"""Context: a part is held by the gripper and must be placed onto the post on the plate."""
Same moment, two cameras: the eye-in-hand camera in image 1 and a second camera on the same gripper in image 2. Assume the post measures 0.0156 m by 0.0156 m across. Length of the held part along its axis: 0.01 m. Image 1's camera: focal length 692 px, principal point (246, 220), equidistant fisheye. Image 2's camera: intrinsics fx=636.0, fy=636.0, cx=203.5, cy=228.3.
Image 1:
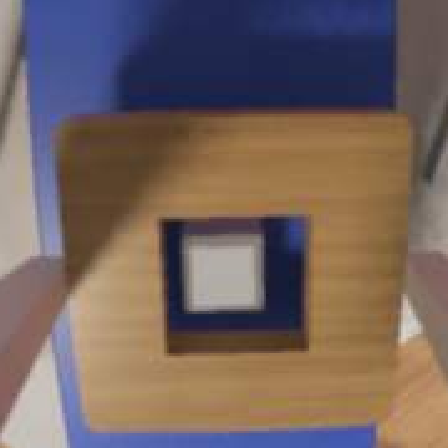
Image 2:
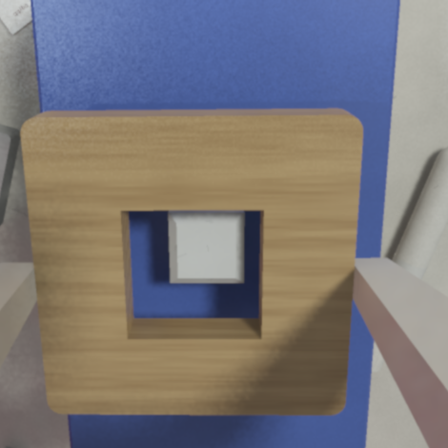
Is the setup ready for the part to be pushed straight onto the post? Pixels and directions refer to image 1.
Yes. It's lined up and straight, so push it straight on.
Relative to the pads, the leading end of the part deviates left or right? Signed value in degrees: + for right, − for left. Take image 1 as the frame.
-2
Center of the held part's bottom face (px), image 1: (235, 269)
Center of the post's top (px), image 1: (223, 277)
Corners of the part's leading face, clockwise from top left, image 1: (64, 114), (399, 107), (382, 398), (92, 406)
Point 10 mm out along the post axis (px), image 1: (223, 297)
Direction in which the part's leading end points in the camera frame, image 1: [-0.04, -0.29, 0.96]
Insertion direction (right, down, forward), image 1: [-0.04, -0.29, 0.96]
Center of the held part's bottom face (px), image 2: (195, 259)
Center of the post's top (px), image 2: (206, 251)
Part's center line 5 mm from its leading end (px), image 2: (194, 268)
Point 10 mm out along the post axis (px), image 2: (205, 269)
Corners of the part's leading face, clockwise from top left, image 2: (33, 110), (353, 107), (337, 390), (59, 389)
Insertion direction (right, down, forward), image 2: [0.03, -0.31, 0.95]
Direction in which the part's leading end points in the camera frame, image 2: [0.03, -0.30, 0.95]
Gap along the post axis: 0.2 mm
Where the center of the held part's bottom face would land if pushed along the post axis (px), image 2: (195, 259)
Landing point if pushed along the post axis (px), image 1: (235, 268)
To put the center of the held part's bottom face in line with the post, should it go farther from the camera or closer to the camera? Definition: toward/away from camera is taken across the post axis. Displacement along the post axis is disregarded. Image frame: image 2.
Closer
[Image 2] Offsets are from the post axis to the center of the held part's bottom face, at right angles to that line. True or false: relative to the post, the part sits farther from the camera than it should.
True
